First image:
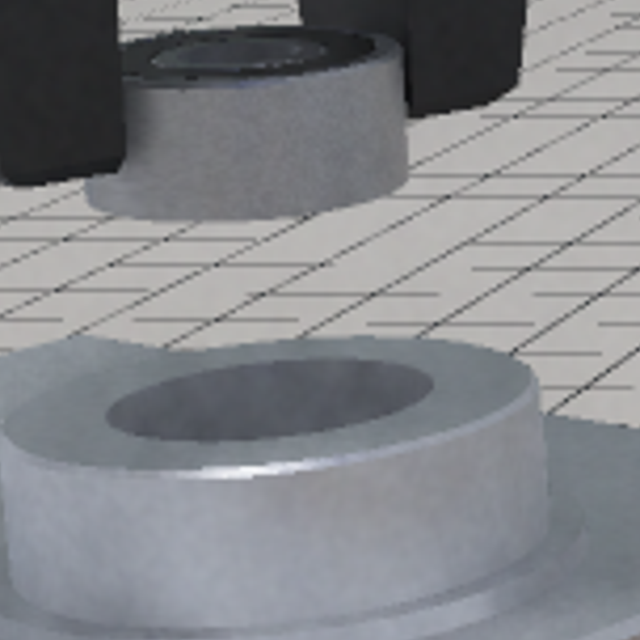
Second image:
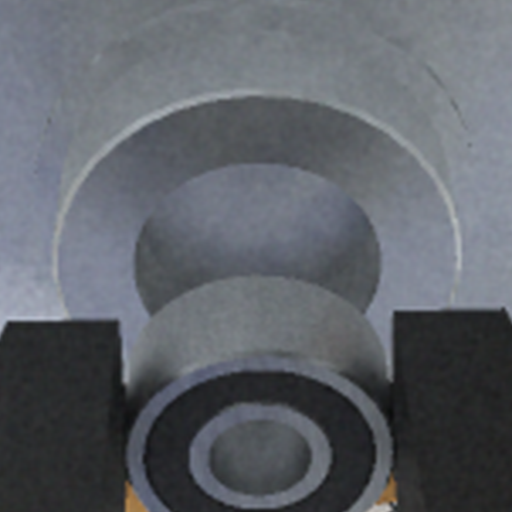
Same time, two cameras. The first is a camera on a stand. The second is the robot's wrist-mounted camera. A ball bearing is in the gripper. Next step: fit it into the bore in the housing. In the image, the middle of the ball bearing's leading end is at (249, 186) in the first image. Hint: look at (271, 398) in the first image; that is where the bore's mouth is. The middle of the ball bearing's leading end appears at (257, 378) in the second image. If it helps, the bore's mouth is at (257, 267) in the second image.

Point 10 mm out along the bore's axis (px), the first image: (255, 222)
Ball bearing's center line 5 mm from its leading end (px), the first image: (242, 96)
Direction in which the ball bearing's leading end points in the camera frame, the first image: [0.02, 0.97, 0.22]
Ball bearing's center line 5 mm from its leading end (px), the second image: (259, 431)
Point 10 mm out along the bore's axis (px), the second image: (260, 356)
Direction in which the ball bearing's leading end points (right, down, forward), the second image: [-0.03, -0.55, 0.83]
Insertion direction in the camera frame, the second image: [-0.03, -0.52, 0.85]
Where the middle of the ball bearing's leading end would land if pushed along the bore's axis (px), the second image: (254, 269)
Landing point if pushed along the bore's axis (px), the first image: (269, 399)
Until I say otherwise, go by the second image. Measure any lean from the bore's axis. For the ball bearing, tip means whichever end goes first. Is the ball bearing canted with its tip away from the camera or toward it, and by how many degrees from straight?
Tip toward the camera, 2.0°
